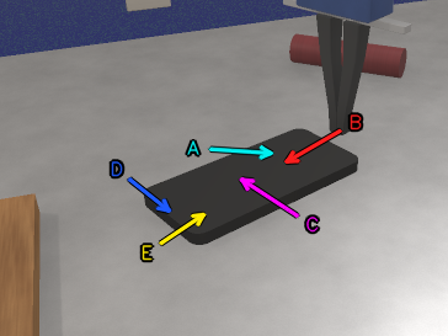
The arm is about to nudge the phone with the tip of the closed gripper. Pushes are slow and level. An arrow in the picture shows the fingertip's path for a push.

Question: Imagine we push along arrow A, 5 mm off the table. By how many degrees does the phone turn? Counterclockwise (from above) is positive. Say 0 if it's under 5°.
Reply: -16
